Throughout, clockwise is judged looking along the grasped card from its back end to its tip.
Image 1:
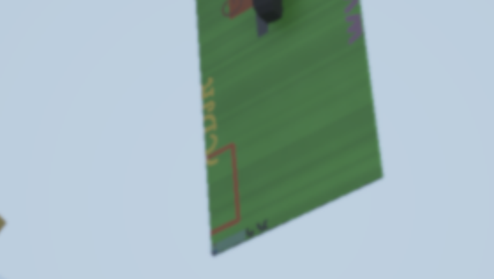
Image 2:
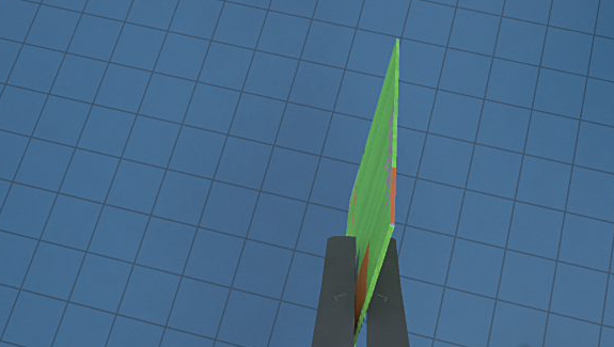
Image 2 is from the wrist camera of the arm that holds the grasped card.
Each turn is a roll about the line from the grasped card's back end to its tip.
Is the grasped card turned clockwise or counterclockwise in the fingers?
Clockwise
